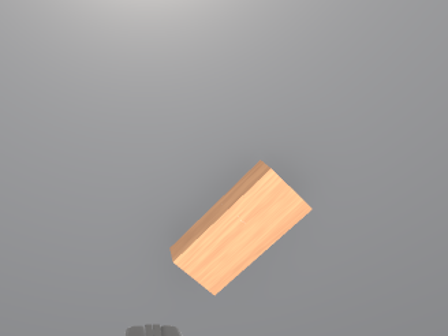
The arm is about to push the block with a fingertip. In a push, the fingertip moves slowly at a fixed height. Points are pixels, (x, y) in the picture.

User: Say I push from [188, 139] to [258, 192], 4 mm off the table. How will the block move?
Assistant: It slides, and turns clockwise by about 25° (seen from above).

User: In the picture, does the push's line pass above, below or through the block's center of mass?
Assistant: Above it

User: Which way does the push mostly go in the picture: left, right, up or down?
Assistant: right
